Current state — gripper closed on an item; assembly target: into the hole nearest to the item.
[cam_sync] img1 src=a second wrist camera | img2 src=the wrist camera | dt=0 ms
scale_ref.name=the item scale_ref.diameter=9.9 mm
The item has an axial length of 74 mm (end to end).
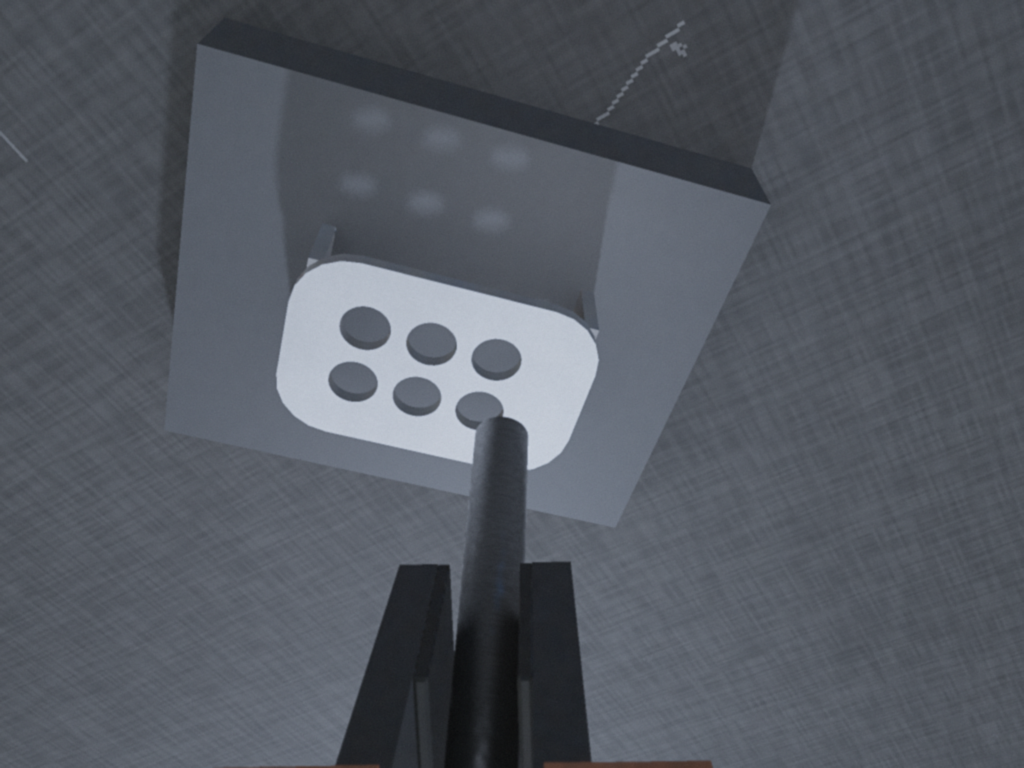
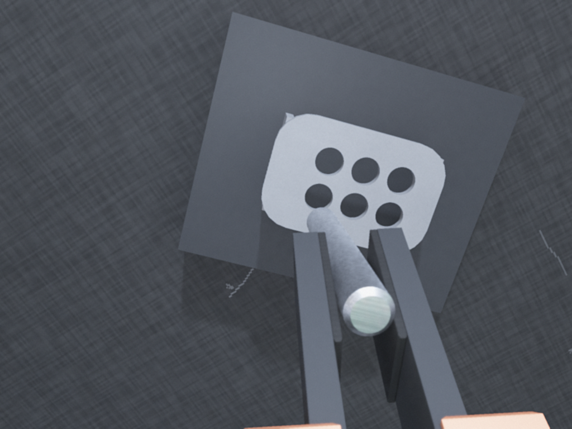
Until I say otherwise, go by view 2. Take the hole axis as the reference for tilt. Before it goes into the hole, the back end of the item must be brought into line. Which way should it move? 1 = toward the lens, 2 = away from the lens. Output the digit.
2

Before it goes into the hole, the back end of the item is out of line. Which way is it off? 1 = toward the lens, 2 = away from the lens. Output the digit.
1

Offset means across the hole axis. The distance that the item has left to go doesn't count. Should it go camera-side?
Yes.

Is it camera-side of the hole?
No.

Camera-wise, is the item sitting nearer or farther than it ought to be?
farther

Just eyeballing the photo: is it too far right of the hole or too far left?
It's too far left.

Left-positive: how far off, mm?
2 mm

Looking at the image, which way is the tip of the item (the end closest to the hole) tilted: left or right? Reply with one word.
left
